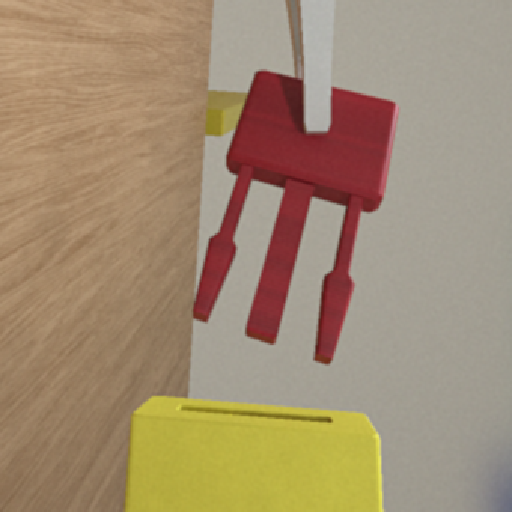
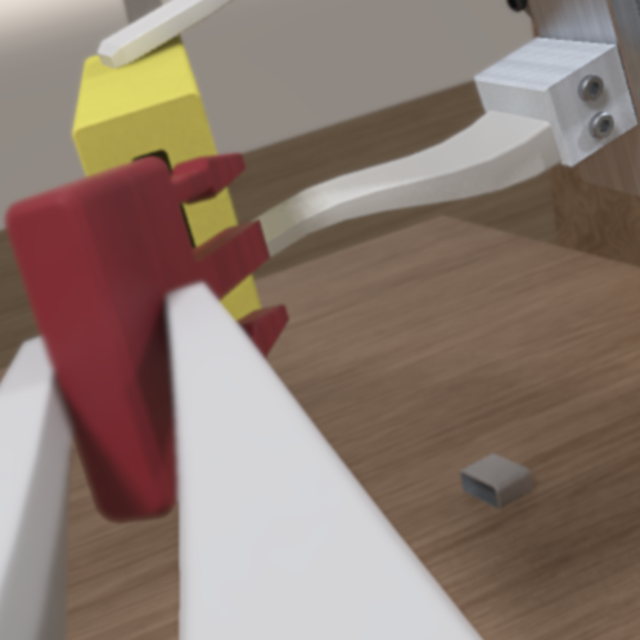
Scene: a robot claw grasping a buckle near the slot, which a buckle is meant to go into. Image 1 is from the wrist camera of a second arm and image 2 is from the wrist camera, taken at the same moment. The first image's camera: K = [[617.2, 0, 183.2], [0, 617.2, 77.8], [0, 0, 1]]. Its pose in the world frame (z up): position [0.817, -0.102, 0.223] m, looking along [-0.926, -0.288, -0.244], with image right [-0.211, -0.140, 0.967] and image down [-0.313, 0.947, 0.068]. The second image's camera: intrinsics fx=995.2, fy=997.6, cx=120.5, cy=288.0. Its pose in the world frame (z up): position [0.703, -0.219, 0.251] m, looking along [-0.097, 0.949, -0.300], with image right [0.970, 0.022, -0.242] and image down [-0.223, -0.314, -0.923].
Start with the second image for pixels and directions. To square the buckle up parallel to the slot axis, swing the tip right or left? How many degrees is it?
left, 20°
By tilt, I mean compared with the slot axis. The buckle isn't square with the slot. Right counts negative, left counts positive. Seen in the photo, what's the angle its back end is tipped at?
20°
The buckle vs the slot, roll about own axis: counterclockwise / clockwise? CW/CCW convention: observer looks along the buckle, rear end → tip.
counterclockwise
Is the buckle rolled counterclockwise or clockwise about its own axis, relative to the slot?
counterclockwise
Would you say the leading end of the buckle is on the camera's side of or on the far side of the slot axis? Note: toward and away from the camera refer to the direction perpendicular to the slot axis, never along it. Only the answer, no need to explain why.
camera's side
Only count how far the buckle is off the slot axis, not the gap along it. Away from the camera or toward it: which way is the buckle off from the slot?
toward
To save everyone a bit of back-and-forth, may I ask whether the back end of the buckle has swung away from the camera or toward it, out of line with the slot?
Toward
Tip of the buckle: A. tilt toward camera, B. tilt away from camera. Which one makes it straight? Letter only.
A
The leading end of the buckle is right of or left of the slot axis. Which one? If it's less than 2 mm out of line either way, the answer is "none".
right
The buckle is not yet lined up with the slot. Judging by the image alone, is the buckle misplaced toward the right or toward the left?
Toward the right
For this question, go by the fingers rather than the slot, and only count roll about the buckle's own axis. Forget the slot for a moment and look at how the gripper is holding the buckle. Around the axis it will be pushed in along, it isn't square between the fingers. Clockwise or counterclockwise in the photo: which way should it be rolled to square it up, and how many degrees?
counterclockwise, 3 degrees
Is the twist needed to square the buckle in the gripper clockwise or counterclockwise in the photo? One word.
counterclockwise
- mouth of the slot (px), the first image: x=253, y=413
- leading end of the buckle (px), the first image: x=259, y=337
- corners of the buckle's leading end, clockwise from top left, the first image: x=192, y=310, x=333, y=359, x=328, y=366, x=193, y=318
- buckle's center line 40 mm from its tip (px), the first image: x=312, y=137
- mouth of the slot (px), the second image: x=174, y=237
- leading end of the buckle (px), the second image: x=249, y=241
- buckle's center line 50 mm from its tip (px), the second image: x=91, y=360
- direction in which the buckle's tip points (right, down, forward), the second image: [0.39, -0.25, 0.89]
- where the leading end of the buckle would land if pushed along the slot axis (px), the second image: x=238, y=209
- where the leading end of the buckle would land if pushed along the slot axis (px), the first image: x=259, y=426
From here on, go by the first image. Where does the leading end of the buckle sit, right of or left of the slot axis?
right
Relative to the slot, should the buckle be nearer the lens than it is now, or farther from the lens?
Farther
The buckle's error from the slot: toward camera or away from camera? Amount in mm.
Toward camera, 10 mm.
